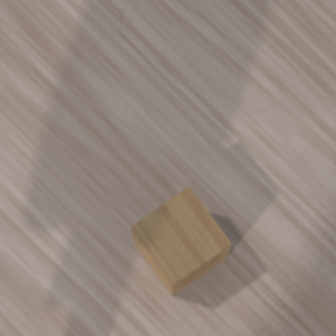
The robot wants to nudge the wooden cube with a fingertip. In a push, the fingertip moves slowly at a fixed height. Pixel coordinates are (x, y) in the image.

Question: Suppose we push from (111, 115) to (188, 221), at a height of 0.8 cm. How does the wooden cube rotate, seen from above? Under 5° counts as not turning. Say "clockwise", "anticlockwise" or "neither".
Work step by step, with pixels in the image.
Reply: In the image, it goes mostly down.
The center of mass is at (180, 243).
The push's line passes right of the center of mass.
Pushing down, right of the center of mass, turns it clockwise.
Answer: clockwise
